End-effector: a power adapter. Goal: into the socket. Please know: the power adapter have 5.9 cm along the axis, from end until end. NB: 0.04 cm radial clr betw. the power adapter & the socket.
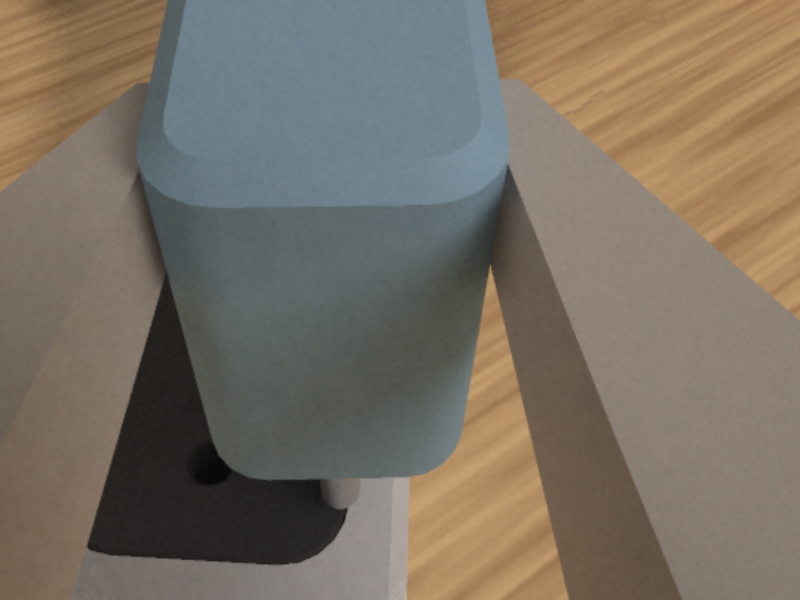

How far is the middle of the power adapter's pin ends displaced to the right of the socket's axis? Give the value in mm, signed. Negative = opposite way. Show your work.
Tip at x=340, y=413, socket at x=224, y=388
Gap along the axis ≈ 2.6 mm
Pushed straight in, it lands at x=341, y=423
Its miss has a component of 110.8 px right
Scale that way ≈ 8.16 px/mm
Offset = 110.8 / 8.16 = 13.6 mm
Answer: +13.6
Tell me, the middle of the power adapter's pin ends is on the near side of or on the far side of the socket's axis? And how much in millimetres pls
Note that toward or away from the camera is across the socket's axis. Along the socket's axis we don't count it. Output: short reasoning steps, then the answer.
Tip at x=340, y=413, socket at x=224, y=388
Gap along the axis ≈ 2.6 mm
Pushed straight in, it lands at x=341, y=423
Its miss has a component of 54.1 px to the near side
Scale that way ≈ 7.43 px/mm
Offset = 54.1 / 7.43 = 7.3 mm
Answer: Near side, 7.3 mm
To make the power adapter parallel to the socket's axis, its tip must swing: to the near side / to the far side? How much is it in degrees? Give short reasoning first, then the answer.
If it were straight, the power adapter would be seen about 26° from end-on
It's seen about 27° from end-on
Its top leans 27 - 26 = 1° to the far side, so its tip points to the near side
Answer: Far side, 1 degree
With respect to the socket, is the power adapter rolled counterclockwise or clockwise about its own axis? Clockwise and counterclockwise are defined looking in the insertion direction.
Counterclockwise
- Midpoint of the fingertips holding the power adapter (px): x=331, y=124
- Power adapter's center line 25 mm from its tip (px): x=336, y=293
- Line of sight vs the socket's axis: 29 degrees
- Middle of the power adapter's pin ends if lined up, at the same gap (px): x=222, y=378
